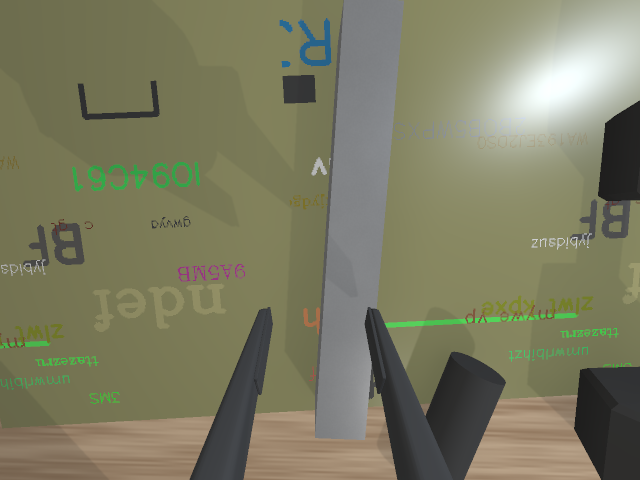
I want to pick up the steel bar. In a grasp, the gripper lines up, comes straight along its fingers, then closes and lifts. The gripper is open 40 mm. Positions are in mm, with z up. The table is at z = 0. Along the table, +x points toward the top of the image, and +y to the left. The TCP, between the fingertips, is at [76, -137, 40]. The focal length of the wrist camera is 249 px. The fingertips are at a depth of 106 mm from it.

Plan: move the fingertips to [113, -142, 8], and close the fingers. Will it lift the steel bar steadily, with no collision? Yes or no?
No
